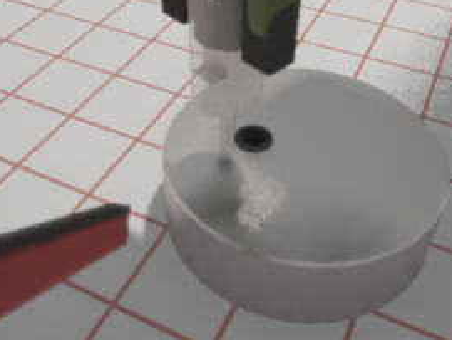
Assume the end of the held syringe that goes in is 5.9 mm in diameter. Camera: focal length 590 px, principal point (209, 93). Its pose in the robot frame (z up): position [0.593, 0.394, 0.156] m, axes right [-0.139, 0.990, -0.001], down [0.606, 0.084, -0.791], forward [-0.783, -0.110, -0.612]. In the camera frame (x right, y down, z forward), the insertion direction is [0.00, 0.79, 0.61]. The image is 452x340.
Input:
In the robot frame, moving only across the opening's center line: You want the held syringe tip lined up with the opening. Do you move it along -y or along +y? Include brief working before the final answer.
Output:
Move right ≈ 8.7 mm, along [-0.07, 1.00, 0.00]
Move to the far side ≈ 9.2 mm, along [-1.00, -0.07, 0.00]
y: 8.7 × 1.0 + 9.2 × -0.07 = 8.1 mm
Final answer: +y
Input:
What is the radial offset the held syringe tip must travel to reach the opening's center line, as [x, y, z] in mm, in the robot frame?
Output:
[-9.8, 8.1, 0.0]
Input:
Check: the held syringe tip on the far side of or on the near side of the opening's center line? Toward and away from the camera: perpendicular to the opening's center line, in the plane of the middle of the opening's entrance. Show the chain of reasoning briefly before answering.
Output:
Tip at (225, 154), opening at (253, 136)
Gap along the axis ≈ 0.3 mm
Pushed straight in, it lands at (225, 154)
Its miss has a component of 19.7 px to the near side
Scale that way ≈ 2.15 px/mm
Offset = 19.7 / 2.15 = 9.2 mm
Final answer: Near side
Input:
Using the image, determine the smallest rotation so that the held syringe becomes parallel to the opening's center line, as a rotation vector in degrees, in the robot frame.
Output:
[0, 3, 0]
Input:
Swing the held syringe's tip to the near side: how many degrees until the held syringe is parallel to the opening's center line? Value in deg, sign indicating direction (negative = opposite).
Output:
-3
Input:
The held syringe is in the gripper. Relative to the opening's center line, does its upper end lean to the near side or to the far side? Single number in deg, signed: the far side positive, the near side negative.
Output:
3
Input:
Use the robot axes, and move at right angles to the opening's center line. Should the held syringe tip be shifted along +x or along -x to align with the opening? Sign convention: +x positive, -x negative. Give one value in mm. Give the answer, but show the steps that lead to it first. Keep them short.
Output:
Move right ≈ 8.7 mm, along [-0.07, 1.00, 0.00]
Move to the far side ≈ 9.2 mm, along [-1.00, -0.07, 0.00]
x: 8.7 × -0.07 + 9.2 × -1.0 = -9.8 mm
Final answer: -9.8
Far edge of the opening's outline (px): (253, 127)
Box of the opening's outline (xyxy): [239, 127, 267, 145]
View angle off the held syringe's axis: 49°
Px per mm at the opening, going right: 3.1
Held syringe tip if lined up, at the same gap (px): (253, 135)
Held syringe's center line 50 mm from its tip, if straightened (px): (228, 13)
